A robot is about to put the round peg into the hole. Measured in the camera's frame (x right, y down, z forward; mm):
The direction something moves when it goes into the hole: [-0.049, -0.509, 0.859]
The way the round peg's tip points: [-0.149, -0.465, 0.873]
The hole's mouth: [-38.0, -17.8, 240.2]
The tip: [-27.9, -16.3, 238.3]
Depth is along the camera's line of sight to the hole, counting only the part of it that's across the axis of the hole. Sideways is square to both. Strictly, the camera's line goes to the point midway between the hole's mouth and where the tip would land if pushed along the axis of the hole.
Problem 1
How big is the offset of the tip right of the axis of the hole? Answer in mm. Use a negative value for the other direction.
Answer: +9.8

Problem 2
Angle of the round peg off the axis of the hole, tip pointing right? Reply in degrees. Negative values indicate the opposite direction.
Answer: -5

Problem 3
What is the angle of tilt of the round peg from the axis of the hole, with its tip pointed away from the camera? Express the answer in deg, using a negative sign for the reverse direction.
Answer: +4
